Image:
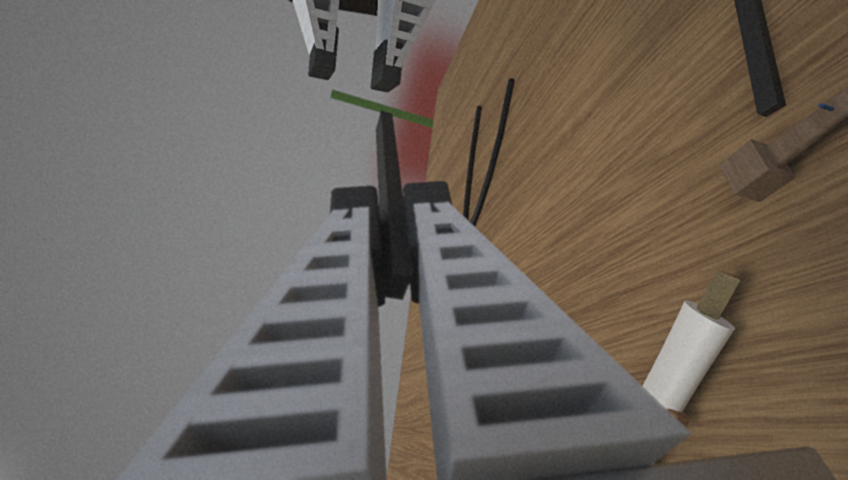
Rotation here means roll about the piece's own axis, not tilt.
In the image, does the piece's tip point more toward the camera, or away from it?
Away

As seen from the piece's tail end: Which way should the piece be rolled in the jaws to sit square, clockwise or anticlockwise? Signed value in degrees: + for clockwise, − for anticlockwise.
-19
